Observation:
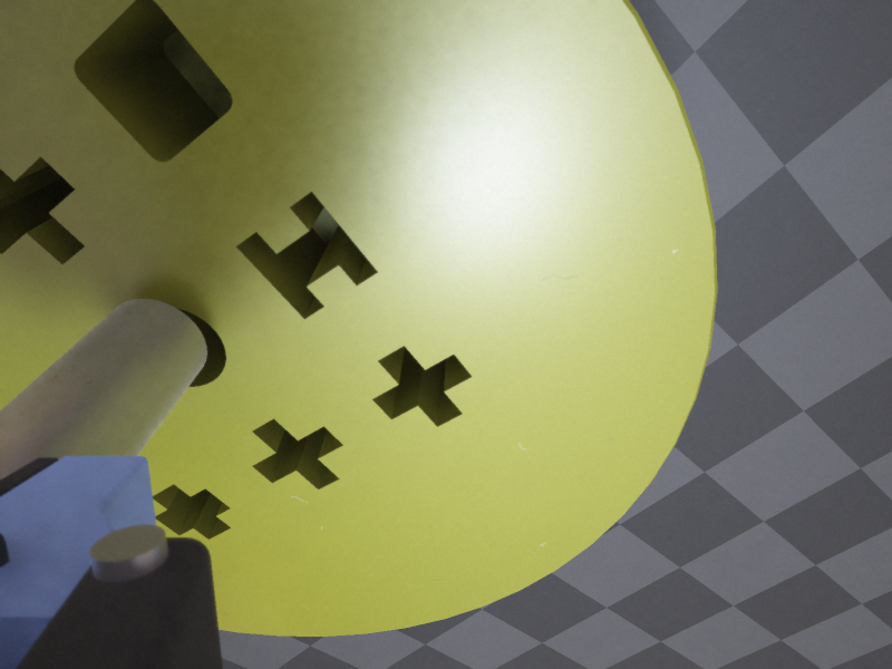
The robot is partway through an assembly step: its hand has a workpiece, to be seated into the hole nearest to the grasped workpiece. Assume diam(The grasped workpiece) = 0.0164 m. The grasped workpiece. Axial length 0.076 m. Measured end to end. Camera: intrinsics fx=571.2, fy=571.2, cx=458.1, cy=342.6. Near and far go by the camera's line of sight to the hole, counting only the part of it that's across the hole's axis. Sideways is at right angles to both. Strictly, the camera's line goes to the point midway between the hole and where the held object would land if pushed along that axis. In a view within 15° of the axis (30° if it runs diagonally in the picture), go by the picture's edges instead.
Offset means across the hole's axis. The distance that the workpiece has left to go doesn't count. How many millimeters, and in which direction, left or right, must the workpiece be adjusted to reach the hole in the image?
3 mm, right
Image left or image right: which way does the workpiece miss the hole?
Image left
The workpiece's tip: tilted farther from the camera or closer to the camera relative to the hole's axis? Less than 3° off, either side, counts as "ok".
ok
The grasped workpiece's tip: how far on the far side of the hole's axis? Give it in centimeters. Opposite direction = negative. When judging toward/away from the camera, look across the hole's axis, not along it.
-0.3
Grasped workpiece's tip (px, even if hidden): (160, 339)
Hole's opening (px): (177, 348)
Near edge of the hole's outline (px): (201, 319)
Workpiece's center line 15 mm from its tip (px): (111, 393)
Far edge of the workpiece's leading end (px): (140, 363)
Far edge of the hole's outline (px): (154, 376)
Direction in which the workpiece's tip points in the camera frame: [0.05, -0.54, 0.84]
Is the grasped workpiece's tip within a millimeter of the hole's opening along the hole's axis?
No
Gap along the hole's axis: 0.4 cm
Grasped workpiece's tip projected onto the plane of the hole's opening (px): (169, 328)
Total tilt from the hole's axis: 2°
